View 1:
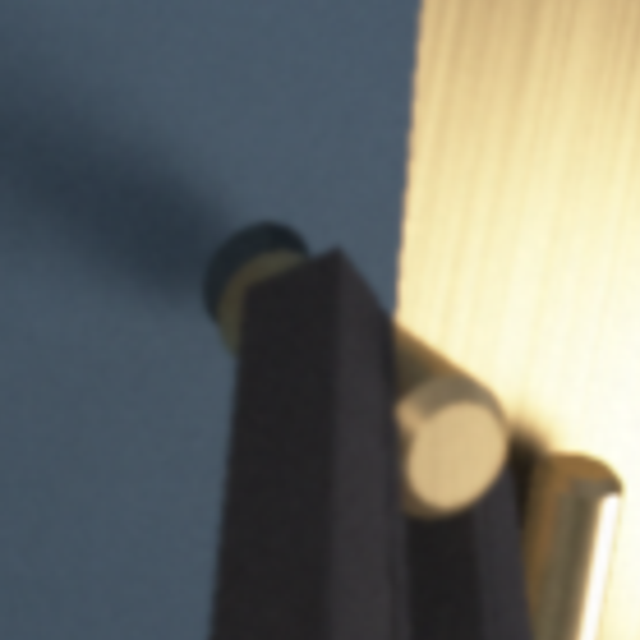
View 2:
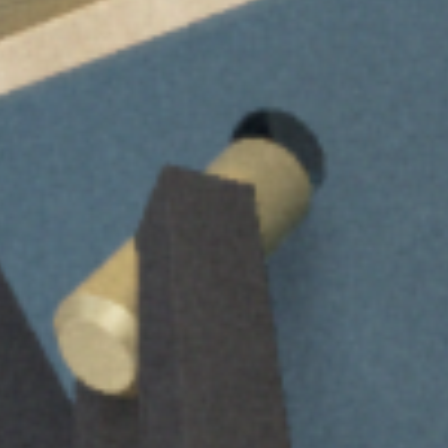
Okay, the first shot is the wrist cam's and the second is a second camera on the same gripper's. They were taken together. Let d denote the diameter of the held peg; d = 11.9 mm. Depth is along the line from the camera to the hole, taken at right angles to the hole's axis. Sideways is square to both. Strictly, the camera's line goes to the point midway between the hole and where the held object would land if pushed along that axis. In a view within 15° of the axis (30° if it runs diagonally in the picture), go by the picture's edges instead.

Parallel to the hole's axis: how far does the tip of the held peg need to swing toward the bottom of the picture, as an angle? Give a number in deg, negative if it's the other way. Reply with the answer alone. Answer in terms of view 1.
0

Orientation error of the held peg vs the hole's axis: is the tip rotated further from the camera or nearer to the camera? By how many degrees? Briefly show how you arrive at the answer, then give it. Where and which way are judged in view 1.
Tip at x=267, y=305
30 mm back along its center line: x=417, y=424
If it were straight, that would be at x=429, y=437
The difference has a component of 17.3 px nearer to the camera
At about 9.28 px/mm, that's 17.3 / 9.28 = 1.9 mm
Its rear end leans asin(1.9 / 30) = 4° that way, so its tip points further from the camera
So: Further, 4°

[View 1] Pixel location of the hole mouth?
x=258, y=280

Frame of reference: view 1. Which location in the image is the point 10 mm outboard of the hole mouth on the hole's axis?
x=305, y=317

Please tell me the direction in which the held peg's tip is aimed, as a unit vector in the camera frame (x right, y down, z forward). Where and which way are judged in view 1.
[-0.45, -0.16, 0.88]

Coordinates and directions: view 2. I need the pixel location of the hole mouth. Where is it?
x=277, y=157

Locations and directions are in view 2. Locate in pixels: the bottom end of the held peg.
x=272, y=177

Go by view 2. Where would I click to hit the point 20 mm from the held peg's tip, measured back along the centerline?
x=182, y=269

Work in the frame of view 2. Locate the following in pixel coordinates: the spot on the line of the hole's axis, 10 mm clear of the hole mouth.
x=237, y=194

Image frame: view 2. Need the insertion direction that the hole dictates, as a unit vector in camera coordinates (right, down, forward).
[0.52, -0.31, 0.80]

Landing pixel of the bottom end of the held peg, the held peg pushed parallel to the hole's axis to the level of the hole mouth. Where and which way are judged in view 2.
x=287, y=162

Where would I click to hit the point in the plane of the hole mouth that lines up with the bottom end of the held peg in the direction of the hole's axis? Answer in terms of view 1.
x=249, y=290
